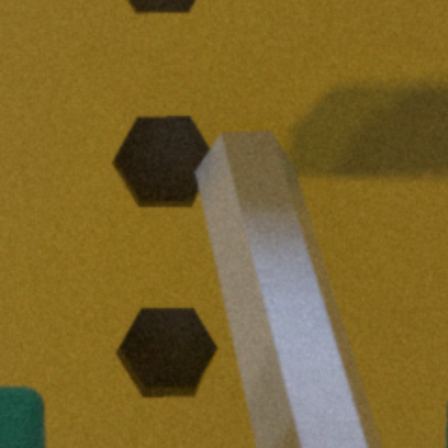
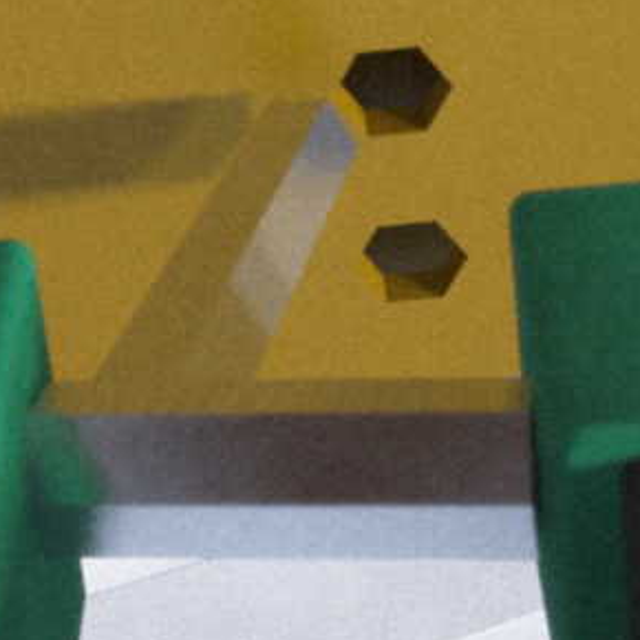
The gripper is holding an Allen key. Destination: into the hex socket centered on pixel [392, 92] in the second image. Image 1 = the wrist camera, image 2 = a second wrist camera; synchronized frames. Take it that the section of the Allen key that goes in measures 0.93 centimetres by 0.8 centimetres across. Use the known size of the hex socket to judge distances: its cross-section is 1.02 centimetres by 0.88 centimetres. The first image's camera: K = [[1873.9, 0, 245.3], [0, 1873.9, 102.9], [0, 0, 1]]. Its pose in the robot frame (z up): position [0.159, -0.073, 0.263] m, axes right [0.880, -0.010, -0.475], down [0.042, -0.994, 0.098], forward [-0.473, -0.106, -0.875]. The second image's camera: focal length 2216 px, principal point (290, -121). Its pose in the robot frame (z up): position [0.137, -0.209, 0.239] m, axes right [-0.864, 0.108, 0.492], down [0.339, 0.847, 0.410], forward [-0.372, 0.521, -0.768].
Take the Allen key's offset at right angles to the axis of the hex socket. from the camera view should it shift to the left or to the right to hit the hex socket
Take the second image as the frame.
to the right
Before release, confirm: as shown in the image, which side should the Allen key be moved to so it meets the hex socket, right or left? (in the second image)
Right
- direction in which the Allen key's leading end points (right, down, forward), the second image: [0.16, -0.16, 0.97]
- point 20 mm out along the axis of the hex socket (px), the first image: (153, 193)
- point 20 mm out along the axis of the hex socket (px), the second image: (409, 253)
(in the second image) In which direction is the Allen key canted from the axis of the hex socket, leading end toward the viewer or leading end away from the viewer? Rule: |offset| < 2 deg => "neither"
away
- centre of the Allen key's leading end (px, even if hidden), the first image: (244, 166)
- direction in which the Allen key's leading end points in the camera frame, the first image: [-0.14, -0.48, 0.87]
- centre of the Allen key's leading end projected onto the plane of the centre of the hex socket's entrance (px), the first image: (244, 158)
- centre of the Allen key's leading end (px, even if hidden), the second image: (303, 146)
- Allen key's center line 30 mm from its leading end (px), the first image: (296, 360)
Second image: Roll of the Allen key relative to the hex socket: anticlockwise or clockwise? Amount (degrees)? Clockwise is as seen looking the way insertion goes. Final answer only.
clockwise, 1 deg
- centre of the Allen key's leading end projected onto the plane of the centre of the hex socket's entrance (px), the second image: (301, 104)
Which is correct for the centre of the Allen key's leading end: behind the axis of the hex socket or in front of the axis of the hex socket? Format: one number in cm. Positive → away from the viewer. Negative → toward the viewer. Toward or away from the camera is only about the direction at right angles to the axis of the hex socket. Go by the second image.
0.05
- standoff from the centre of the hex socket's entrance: 0.56 cm
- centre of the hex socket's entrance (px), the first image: (164, 161)
